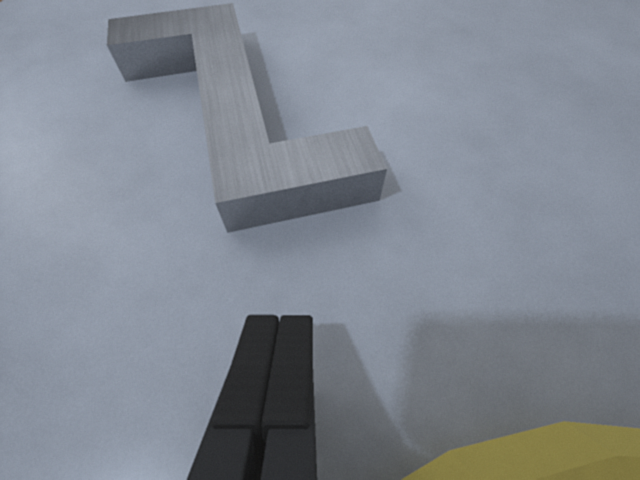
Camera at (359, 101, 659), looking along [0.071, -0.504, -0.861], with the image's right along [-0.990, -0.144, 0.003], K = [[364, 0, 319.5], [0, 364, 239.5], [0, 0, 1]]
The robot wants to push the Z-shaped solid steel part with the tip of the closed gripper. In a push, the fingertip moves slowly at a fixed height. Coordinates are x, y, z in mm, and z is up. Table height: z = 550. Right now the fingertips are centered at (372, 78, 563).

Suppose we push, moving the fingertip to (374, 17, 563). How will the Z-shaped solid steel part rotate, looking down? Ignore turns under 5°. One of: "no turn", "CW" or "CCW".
CCW

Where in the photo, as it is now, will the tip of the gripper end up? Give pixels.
(309, 166)

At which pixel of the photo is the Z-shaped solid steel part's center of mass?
(230, 100)

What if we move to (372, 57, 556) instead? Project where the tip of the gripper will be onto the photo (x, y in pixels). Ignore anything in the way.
(296, 281)

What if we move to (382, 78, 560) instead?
(244, 340)

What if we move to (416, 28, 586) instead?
(156, 126)
